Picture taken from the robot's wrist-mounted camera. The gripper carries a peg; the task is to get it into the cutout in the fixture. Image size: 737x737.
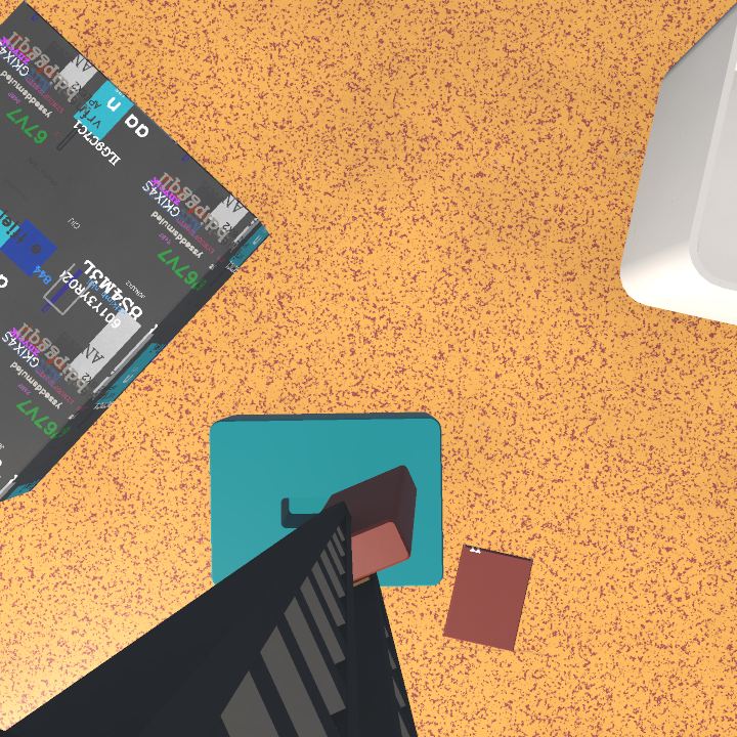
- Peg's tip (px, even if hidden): (373,493)
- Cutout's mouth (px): (321,512)
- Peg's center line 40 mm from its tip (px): (356,538)
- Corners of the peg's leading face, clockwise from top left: (331,496), (404,465), (416,491), (342,521)
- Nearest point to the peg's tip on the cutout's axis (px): (317,523)
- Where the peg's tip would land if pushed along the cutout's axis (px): (372,484)

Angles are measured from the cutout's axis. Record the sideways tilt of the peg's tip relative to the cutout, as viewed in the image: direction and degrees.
Right, 7°

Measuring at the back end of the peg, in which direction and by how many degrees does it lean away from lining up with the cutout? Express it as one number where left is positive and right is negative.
+7°

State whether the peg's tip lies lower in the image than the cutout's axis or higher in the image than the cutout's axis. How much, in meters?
Higher, 0.0102 m

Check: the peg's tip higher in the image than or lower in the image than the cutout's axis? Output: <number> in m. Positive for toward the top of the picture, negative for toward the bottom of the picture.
0.0102

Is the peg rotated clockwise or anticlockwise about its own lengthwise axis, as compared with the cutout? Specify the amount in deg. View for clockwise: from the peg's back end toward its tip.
Anticlockwise, 24°

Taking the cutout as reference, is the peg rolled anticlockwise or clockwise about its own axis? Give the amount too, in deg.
Anticlockwise, 24°

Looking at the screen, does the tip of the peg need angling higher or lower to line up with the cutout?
Lower
